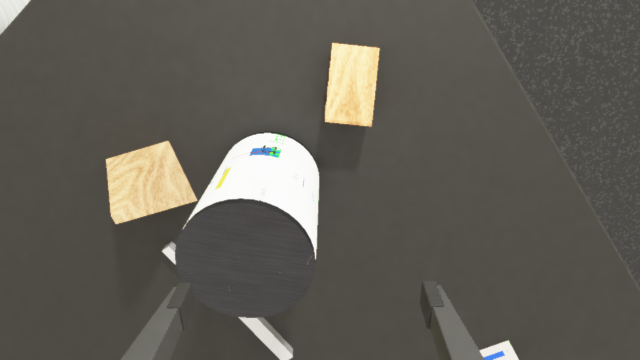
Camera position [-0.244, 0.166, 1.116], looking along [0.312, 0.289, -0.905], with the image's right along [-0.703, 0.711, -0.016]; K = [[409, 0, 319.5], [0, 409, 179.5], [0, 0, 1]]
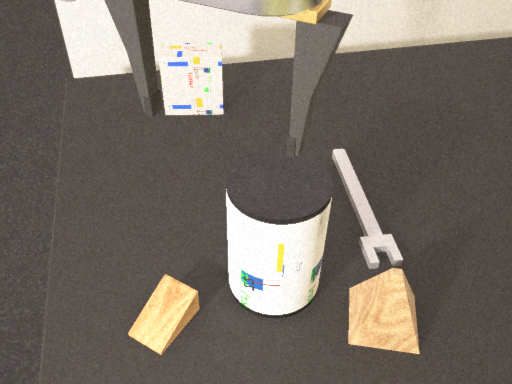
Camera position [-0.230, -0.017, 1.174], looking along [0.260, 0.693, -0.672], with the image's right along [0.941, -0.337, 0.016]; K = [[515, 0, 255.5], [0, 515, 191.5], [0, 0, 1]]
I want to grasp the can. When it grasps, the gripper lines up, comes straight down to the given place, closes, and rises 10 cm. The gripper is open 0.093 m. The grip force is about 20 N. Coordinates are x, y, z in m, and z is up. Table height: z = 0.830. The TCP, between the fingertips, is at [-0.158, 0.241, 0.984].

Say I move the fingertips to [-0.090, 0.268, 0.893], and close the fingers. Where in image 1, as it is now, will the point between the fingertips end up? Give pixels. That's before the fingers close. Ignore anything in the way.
[272, 281]

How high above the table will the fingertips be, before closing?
0.063 m

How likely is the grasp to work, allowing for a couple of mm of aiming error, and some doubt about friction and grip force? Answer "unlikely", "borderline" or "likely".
unlikely

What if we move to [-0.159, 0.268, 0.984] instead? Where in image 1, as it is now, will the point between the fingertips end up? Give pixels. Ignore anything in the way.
[354, 328]

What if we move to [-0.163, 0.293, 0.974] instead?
[396, 336]

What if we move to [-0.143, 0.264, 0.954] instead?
[321, 296]

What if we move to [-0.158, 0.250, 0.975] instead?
[323, 292]

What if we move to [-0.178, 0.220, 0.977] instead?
[305, 224]

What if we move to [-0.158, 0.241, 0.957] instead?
[309, 255]
